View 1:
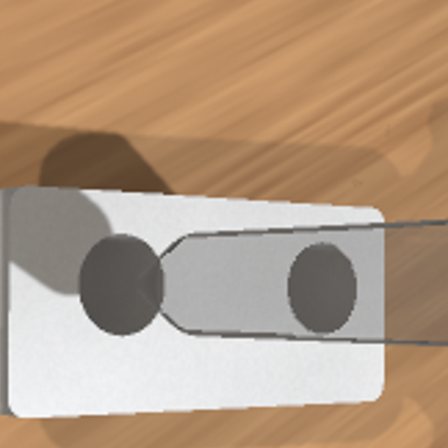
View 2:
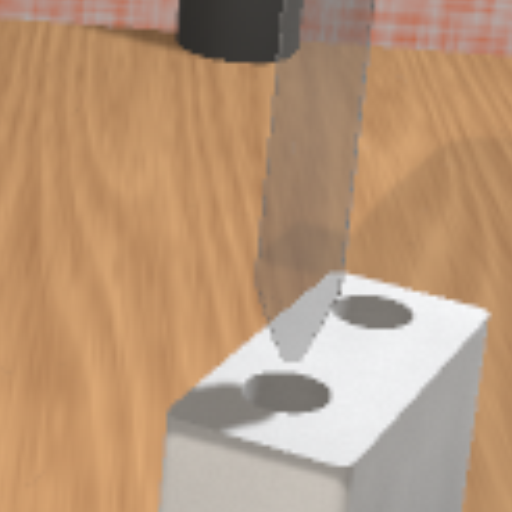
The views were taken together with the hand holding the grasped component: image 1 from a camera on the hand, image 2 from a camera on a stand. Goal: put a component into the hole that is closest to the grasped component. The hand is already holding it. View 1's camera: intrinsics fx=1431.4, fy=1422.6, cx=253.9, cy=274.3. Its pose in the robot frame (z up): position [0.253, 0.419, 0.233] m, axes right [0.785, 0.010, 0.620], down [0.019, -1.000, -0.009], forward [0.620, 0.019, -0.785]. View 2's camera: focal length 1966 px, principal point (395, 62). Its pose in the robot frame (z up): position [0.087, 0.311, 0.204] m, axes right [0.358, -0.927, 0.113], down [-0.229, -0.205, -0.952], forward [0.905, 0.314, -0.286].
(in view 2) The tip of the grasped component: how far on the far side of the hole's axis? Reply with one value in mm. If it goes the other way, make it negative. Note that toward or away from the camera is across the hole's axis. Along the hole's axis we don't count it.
0
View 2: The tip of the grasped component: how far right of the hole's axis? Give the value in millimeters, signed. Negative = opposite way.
0
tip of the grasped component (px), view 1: (146, 284)
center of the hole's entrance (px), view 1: (122, 284)
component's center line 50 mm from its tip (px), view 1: (381, 283)
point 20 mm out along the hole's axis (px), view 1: (201, 284)
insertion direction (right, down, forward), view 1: [-0.62, 0.01, 0.78]
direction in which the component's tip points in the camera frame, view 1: [-0.62, 0.01, 0.78]
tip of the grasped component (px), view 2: (290, 358)
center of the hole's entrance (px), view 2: (286, 392)
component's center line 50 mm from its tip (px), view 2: (320, 78)
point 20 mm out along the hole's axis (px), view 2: (298, 284)
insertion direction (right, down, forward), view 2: [-0.11, 0.95, 0.29]
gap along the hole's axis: 6 mm
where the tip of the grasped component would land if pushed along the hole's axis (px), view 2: (286, 392)
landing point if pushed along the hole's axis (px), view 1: (122, 284)
